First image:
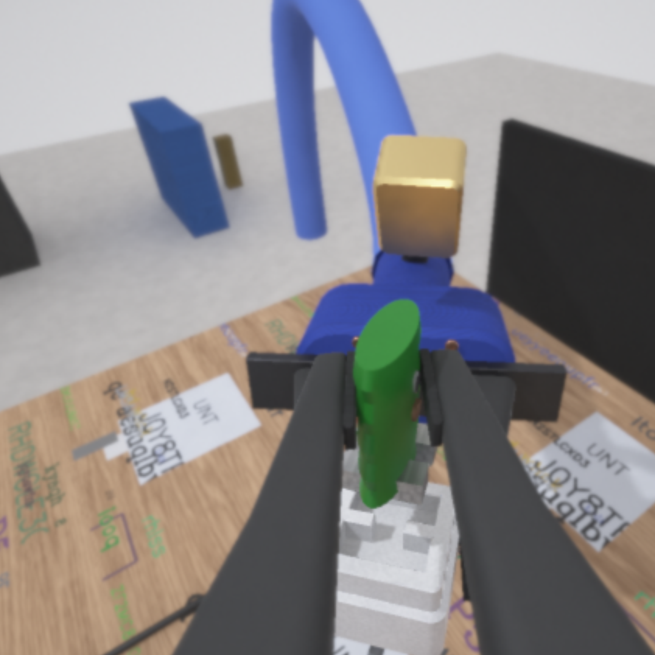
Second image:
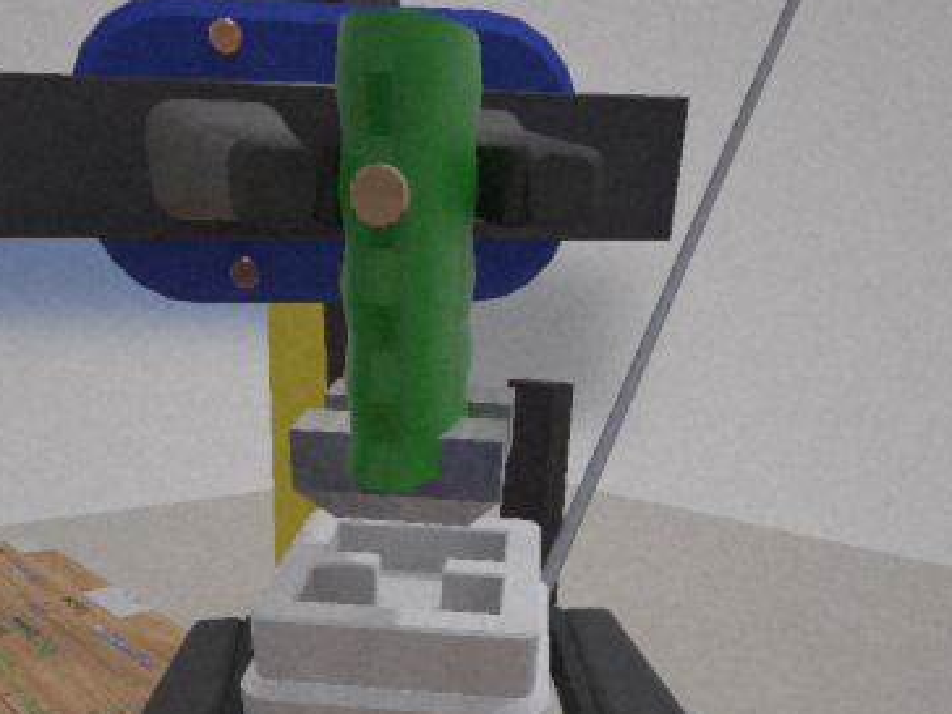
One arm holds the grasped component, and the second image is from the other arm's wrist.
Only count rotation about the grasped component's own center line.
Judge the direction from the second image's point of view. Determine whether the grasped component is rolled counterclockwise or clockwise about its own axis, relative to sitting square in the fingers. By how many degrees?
clockwise, 18°
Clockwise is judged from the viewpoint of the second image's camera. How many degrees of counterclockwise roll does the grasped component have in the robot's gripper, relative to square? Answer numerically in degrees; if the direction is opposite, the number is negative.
-18
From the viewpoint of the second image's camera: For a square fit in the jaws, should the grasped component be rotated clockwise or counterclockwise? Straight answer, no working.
counterclockwise
